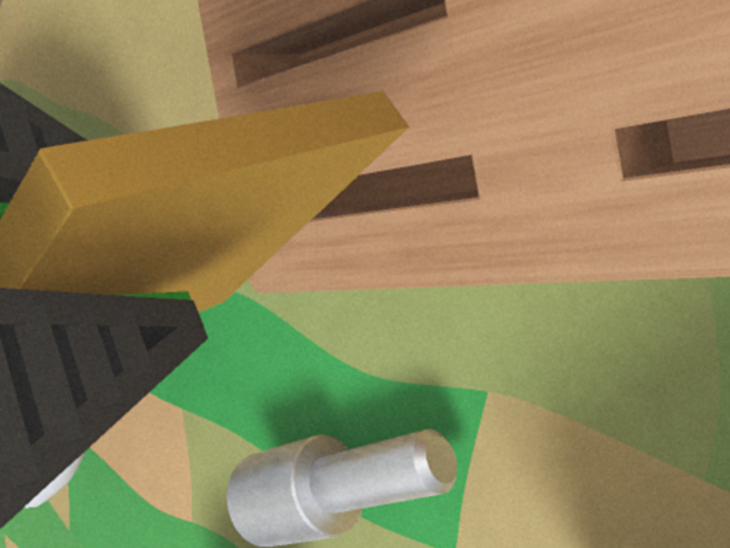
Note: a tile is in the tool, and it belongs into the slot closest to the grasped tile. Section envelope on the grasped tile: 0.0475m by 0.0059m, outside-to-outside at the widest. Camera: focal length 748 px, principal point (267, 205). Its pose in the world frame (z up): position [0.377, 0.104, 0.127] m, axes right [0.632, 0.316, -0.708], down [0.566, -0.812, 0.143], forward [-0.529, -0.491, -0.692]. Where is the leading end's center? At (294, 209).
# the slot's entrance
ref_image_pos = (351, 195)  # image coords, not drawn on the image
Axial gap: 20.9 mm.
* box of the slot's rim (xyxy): [255, 154, 477, 226]
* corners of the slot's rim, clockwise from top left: (255, 193), (470, 154), (477, 197), (261, 226)
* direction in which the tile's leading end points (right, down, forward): [0.66, -0.20, 0.72]
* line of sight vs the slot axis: 39.8 degrees
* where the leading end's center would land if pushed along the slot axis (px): (379, 191)
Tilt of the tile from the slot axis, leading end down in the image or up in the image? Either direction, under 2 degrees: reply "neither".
up
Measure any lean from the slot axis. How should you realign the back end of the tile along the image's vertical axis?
Tilt it up
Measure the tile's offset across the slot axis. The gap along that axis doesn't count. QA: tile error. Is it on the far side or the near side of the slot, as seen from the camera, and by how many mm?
Near side, 6.0 mm
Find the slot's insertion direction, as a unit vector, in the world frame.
[0.00, 0.00, -1.00]
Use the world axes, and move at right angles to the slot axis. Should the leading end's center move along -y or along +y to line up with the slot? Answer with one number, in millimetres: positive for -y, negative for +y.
3.9
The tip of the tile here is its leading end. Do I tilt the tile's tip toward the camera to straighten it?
Yes.
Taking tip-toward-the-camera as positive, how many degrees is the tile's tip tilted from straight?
-2.5 degrees
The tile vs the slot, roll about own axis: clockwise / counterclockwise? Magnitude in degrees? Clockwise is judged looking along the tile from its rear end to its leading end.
27.3 degrees counterclockwise
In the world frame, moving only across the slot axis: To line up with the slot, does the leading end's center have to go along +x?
no
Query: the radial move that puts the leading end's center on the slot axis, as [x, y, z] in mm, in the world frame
[-4.6, -3.9, 0.0]
